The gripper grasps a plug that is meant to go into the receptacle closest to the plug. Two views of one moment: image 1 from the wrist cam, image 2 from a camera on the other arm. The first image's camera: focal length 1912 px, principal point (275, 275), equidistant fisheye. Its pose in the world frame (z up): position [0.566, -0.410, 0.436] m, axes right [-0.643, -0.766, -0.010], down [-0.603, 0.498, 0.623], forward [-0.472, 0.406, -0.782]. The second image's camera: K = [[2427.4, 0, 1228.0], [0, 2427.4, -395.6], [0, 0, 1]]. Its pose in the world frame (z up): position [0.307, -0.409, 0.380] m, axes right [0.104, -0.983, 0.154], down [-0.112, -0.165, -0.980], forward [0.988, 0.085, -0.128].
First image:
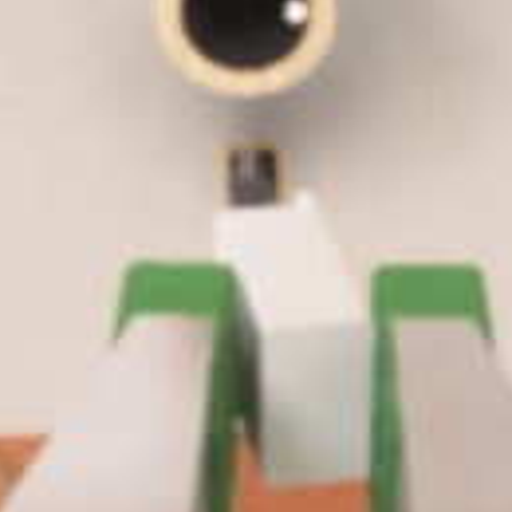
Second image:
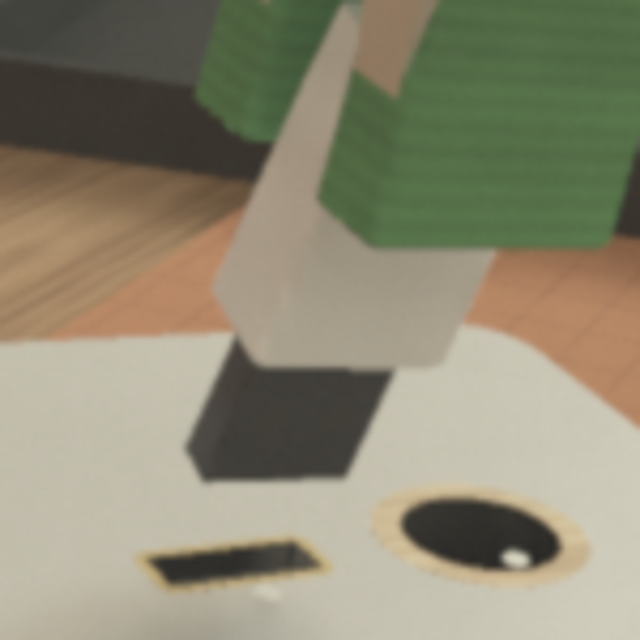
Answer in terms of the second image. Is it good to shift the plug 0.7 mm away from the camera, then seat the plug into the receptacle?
Not yet. That move goes the wrong way. Swing the plug's back end 8° left and 8° away from the camera, pivoting on its leading end. Turn it 2° counterclockwise, as seen from its back end. Move the plug 0.7 mm towards the camera. Then slide it straight in.
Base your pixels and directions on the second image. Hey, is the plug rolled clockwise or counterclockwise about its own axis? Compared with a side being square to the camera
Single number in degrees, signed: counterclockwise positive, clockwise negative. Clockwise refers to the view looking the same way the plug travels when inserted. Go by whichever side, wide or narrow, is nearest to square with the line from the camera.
+34
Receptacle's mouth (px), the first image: (254, 202)
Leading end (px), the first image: (247, 231)
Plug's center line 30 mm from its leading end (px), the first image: (302, 366)
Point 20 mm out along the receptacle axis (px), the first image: (249, 294)
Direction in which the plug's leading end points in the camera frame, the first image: [-0.18, -0.43, 0.89]
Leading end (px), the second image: (265, 465)
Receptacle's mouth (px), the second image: (235, 563)
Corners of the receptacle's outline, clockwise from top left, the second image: (143, 557), (296, 540), (325, 569), (171, 588)
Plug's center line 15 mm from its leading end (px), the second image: (342, 297)
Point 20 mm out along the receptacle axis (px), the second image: (305, 314)
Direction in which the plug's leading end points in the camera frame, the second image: [-0.43, 0.90, 0.10]
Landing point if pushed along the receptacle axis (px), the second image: (239, 559)
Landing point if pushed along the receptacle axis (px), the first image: (249, 198)
